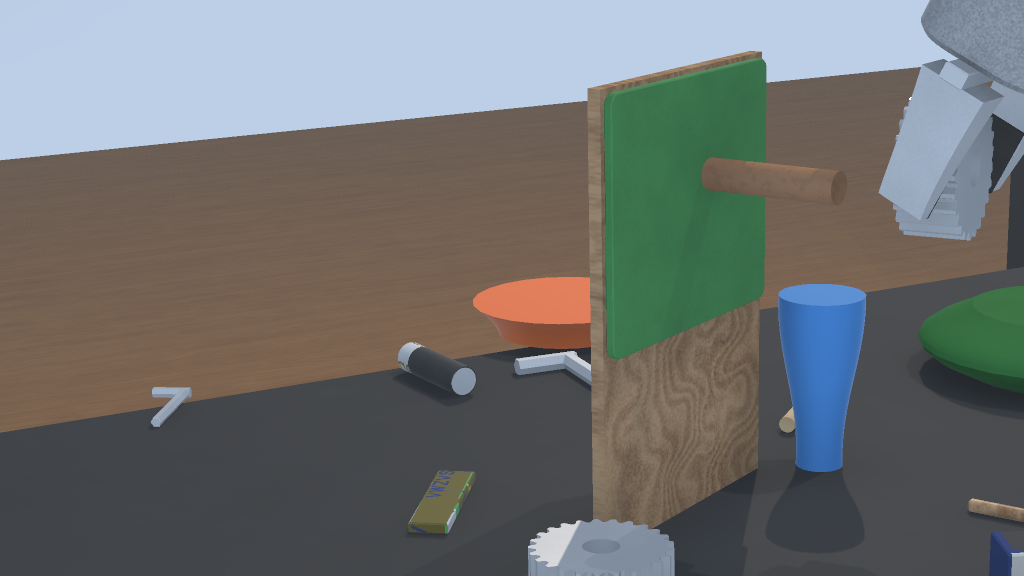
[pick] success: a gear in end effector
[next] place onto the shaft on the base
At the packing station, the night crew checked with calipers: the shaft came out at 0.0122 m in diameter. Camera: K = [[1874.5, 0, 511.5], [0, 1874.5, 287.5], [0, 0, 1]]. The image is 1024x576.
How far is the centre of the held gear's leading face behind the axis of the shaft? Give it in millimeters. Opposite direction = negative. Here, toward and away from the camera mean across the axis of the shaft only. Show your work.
Leading end at (913, 163), shaft at (839, 188)
Gap along the axis ≈ 27.7 mm
Pushed straight on, it lands at (840, 156)
Its miss has a component of 2.1 px toward the viewer
Scale that way ≈ 1.29 px/mm
Offset = 2.1 / 1.29 = 1.6 mm
Answer: -1.6

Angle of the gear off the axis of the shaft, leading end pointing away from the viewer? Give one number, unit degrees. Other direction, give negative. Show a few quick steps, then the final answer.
If it were straight, the gear would be seen about 65° from end-on
It's seen about 74° from end-on
Its tail end leans 74 - 65 = 9° away from the viewer, so its leading end points toward the viewer
Answer: -9

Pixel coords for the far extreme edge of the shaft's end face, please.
(846, 188)

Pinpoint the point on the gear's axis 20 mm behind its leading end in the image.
(971, 167)

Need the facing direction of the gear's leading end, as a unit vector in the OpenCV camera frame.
[-0.88, -0.10, 0.47]

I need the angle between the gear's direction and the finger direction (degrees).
64°

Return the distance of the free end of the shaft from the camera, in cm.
67.3 cm

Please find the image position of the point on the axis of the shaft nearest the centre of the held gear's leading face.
(911, 196)
